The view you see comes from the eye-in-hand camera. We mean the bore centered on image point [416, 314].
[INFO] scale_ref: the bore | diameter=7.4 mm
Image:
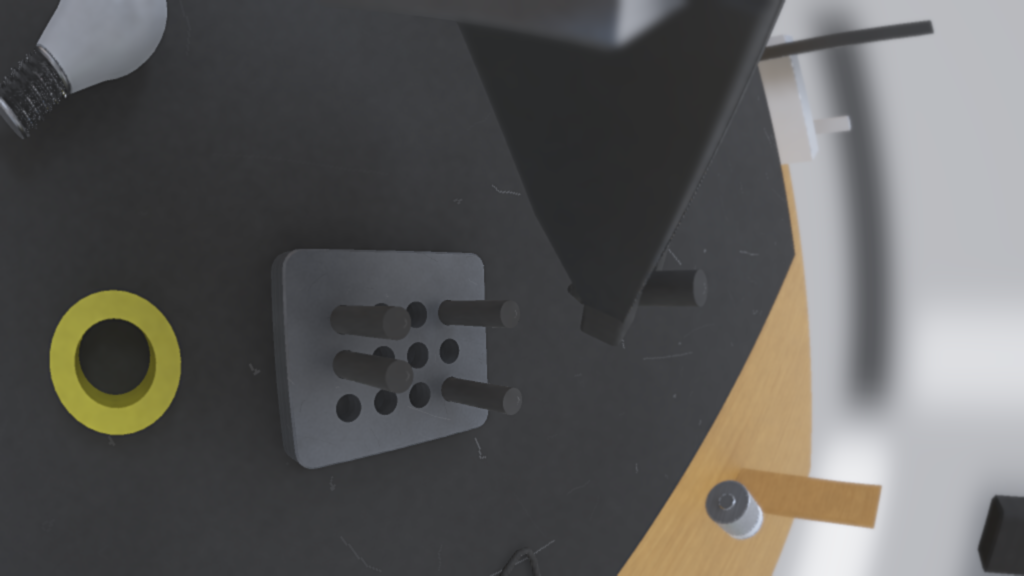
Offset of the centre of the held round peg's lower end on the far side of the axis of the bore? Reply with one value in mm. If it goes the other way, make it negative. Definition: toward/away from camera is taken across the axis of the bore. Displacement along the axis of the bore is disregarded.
10.9

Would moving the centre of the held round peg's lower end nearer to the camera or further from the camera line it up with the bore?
nearer

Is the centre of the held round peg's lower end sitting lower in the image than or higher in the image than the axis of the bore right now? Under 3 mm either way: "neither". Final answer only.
higher

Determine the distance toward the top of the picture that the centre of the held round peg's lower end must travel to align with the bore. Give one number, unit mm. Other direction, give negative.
-6.4

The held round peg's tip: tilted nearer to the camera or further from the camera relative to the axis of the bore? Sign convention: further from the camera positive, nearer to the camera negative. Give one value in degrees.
0

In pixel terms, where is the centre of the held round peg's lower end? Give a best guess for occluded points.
(570, 289)

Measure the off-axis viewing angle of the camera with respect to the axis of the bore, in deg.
35

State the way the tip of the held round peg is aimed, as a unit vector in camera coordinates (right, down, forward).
[-0.71, 0.00, 0.71]

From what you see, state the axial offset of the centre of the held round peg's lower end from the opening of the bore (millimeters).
44.3

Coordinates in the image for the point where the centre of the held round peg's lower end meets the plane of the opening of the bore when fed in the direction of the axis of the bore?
(447, 292)

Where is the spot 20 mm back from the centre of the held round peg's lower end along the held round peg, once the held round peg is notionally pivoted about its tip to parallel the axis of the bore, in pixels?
(647, 287)
